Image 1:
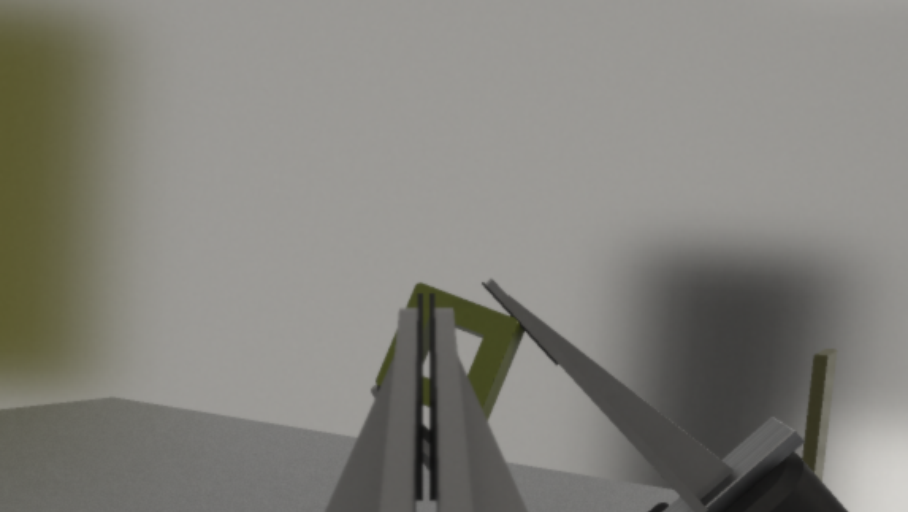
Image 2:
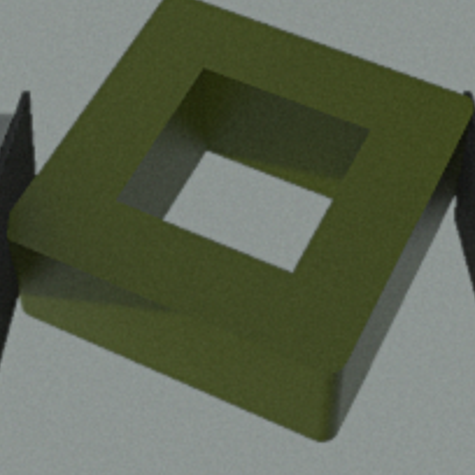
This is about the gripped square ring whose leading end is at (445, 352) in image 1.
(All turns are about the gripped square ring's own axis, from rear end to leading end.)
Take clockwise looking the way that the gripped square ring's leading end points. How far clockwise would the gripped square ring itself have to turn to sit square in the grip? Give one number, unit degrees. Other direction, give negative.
-26
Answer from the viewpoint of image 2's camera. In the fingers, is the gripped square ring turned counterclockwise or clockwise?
clockwise
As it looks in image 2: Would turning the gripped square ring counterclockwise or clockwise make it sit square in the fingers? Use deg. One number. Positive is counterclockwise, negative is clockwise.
26
